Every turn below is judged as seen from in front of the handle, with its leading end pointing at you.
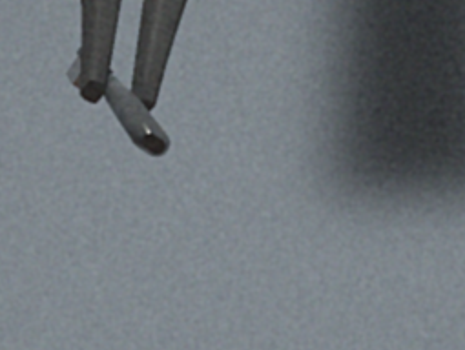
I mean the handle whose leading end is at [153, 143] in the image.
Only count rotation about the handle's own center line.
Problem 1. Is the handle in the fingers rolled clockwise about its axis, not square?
yes
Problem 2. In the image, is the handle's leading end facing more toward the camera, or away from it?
toward
